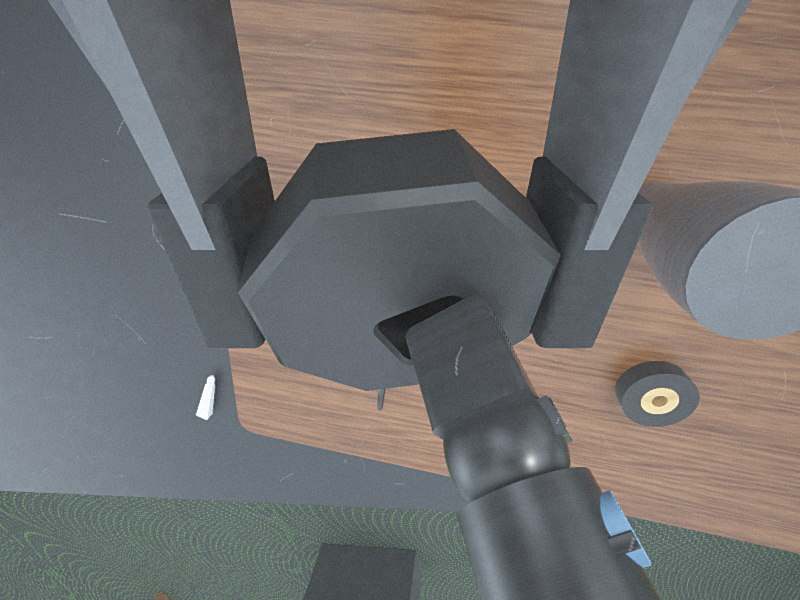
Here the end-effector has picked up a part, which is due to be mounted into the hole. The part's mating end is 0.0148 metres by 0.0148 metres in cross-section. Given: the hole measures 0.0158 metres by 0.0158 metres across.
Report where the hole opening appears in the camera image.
[431, 334]
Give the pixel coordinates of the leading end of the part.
[455, 331]
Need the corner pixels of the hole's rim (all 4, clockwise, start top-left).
[372, 327], [458, 295], [484, 340], [410, 366]
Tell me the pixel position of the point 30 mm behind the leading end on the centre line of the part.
[531, 518]
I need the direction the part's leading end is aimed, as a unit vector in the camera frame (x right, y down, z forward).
[-0.21, -0.71, 0.67]
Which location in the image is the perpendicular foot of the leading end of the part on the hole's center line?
[432, 339]
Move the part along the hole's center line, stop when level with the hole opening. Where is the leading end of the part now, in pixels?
[454, 326]
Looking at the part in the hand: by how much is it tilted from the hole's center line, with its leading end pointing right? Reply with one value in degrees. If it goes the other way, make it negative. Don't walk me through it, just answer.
-6.5
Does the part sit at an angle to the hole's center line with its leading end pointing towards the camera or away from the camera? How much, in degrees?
away, 1.0 degrees
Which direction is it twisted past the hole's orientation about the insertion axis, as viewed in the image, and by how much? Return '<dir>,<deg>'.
counterclockwise,3.6
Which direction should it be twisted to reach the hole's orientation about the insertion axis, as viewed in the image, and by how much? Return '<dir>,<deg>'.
clockwise,3.6
